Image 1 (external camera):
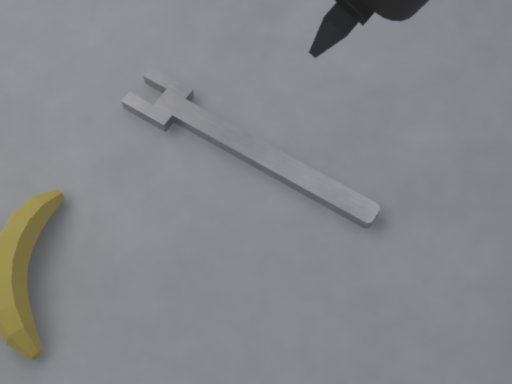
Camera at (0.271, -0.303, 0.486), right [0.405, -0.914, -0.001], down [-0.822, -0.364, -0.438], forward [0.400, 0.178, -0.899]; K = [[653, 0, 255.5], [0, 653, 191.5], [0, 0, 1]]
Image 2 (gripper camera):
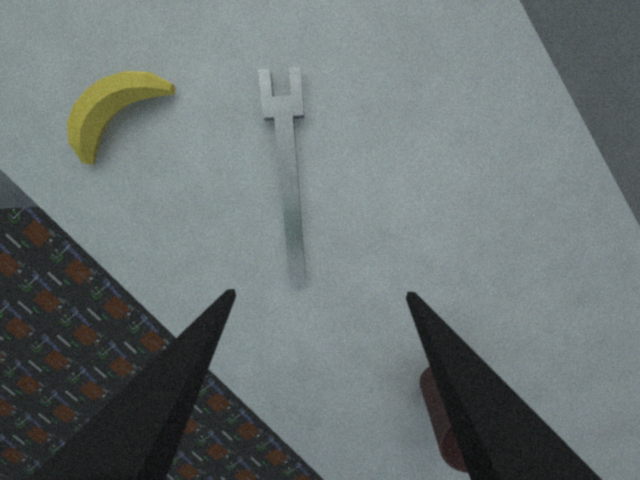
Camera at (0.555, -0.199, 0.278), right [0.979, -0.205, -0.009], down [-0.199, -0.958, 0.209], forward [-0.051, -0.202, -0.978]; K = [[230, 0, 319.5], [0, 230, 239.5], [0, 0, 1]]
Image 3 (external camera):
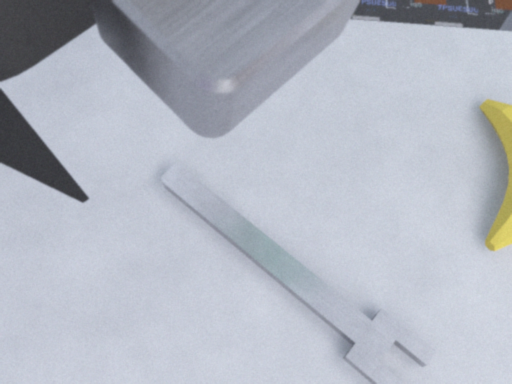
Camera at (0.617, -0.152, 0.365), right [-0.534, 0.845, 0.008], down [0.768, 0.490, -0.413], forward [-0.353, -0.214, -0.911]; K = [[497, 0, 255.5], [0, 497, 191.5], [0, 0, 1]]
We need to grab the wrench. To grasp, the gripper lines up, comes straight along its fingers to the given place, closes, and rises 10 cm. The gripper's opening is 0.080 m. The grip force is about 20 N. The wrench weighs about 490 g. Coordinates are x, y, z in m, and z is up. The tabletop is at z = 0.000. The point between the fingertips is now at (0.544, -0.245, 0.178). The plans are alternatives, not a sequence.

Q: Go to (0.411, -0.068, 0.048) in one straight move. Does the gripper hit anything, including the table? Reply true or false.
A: false

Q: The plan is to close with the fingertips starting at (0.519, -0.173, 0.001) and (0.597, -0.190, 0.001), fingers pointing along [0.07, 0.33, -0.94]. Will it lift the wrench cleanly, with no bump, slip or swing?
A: No.
